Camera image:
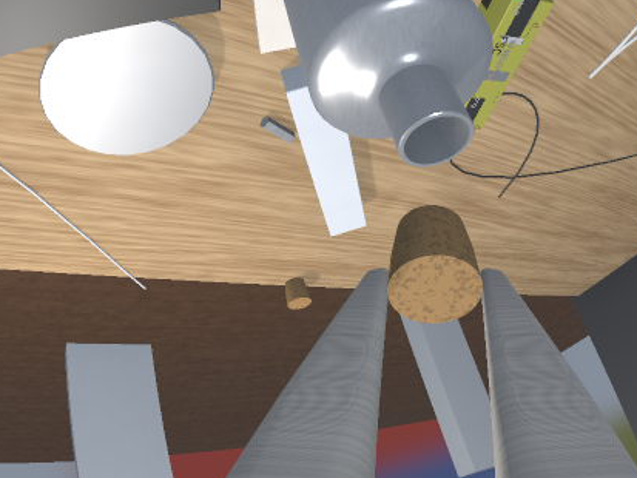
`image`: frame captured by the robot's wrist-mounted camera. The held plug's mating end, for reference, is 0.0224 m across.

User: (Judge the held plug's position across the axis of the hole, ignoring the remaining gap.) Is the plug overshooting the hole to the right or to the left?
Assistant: left
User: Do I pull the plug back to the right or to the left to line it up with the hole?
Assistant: right
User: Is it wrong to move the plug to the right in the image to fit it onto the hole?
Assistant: No
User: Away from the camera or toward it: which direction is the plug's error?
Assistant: Toward the camera.
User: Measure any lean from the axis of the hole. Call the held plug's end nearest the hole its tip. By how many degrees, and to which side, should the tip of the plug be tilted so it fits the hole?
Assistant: 9.7° to the left
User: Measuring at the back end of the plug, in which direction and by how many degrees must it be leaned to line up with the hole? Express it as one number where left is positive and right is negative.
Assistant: -9.7°
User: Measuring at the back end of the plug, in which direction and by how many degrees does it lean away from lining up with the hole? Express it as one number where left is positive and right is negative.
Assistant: +9.7°
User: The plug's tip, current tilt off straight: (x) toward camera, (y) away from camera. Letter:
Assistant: y
